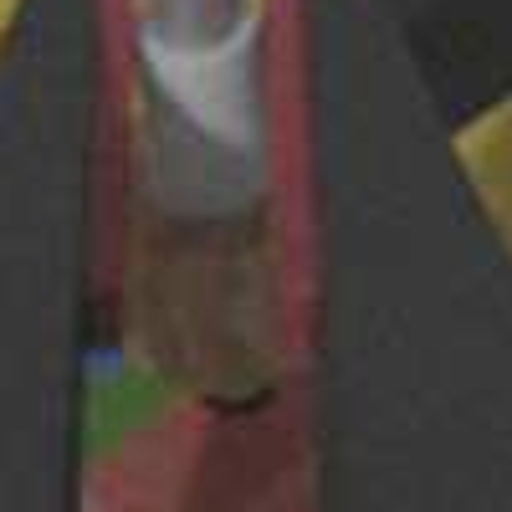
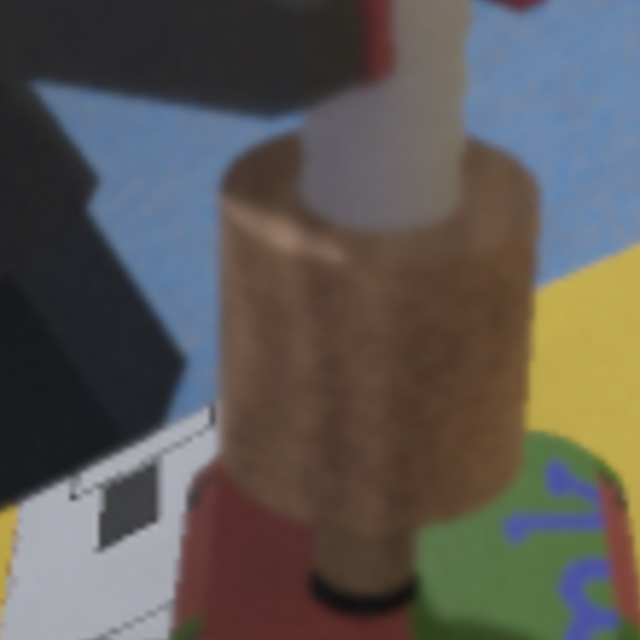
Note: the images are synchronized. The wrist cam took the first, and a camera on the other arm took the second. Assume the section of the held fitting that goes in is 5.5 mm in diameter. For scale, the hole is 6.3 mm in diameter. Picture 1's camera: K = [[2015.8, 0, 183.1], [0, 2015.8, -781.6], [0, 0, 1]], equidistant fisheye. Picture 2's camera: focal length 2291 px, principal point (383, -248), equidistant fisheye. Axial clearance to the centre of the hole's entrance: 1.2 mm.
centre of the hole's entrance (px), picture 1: (235, 384)
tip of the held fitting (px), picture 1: (234, 375)
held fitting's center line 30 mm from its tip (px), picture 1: (204, 104)
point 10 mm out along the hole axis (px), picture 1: (233, 303)
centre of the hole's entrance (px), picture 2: (365, 583)
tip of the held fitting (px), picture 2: (366, 565)
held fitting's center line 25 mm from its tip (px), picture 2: (382, 158)
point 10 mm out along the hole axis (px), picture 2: (364, 435)
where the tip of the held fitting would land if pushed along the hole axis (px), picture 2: (366, 582)
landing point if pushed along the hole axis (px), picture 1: (234, 384)

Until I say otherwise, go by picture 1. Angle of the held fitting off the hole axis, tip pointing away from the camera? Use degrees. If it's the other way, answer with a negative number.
0.0
